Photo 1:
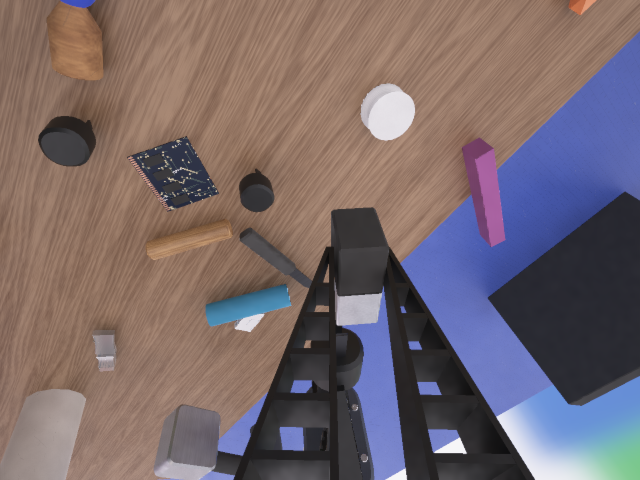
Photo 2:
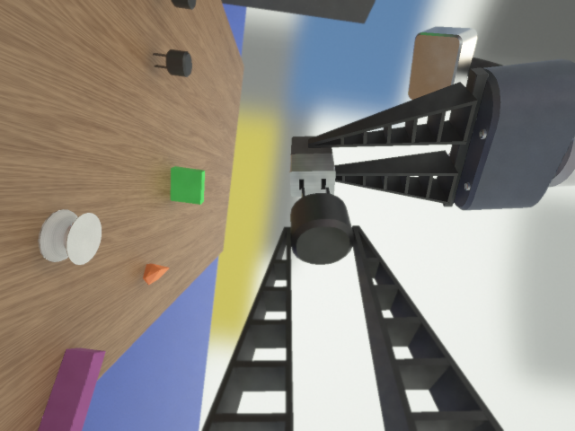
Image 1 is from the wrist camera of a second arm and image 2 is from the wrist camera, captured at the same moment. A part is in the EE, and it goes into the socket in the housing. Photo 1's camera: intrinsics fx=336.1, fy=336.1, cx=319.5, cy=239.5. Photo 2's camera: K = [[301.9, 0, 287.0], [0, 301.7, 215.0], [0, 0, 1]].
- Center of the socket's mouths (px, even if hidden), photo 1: (352,300)
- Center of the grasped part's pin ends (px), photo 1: (338,323)
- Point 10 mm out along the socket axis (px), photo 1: (351,314)
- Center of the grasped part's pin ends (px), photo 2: (314,191)
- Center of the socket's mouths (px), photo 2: (312,184)
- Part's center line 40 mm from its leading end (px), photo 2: (322,246)
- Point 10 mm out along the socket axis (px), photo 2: (313,194)
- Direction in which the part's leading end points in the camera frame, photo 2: [-0.02, -0.64, 0.77]
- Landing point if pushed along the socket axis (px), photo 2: (314,175)
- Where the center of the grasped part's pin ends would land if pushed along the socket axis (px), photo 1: (339,302)

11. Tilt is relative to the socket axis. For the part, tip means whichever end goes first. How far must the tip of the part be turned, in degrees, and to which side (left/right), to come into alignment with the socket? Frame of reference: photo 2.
3 degrees, right

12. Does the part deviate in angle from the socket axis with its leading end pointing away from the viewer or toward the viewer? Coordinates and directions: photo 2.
Away

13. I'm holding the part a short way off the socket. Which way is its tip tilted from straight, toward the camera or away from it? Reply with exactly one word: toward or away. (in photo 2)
away

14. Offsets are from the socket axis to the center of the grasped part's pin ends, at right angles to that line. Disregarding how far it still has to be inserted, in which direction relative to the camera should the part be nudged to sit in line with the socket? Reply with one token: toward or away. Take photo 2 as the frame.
away

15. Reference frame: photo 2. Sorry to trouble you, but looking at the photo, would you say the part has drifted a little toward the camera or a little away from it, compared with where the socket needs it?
toward

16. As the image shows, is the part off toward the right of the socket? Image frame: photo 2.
Yes

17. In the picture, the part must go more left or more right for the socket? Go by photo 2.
More left

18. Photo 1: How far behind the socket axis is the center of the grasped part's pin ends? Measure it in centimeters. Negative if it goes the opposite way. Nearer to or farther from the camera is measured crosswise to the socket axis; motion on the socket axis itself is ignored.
-0.19

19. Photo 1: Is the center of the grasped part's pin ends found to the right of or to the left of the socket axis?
Left
